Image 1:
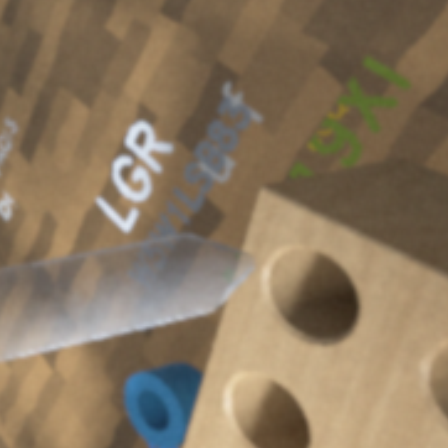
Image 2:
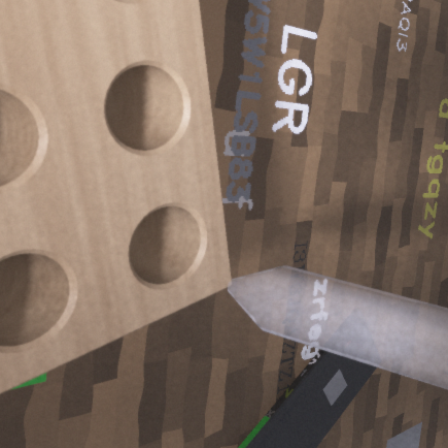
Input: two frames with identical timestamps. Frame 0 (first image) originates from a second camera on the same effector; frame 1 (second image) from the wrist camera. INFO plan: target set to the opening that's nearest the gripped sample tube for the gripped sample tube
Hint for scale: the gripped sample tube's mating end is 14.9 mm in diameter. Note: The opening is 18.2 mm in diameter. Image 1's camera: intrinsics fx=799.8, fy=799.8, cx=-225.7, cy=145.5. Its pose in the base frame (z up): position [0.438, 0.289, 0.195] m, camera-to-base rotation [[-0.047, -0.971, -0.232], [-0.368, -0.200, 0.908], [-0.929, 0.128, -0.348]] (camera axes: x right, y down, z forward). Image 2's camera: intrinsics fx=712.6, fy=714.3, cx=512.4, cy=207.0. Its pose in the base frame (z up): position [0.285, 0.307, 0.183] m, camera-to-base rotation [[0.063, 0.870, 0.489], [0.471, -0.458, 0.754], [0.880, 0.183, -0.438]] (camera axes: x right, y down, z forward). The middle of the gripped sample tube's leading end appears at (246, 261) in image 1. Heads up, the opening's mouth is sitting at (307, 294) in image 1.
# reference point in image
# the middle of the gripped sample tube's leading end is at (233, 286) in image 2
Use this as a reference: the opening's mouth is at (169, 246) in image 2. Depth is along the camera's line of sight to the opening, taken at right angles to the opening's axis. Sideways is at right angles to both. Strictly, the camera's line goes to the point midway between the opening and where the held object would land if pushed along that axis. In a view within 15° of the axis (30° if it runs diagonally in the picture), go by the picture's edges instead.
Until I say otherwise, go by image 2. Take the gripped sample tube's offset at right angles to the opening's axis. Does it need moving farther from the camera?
No.
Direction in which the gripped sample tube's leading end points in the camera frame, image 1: [0.94, -0.12, 0.31]
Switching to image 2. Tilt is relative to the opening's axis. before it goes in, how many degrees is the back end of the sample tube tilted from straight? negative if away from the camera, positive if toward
-2°
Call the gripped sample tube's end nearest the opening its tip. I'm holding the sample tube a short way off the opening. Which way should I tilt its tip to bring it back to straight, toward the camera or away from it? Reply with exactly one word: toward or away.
away
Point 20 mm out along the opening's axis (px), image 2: (232, 265)
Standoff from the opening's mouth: 14 mm
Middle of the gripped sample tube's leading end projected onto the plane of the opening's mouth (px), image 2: (190, 271)
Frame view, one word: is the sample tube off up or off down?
down
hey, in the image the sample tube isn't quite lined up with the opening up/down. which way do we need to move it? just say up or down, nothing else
up
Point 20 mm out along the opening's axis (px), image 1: (234, 315)
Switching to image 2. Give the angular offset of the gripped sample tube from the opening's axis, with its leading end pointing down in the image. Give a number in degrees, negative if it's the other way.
1
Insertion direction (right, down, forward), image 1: [0.93, -0.13, 0.35]
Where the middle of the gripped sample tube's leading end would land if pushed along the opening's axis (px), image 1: (299, 248)
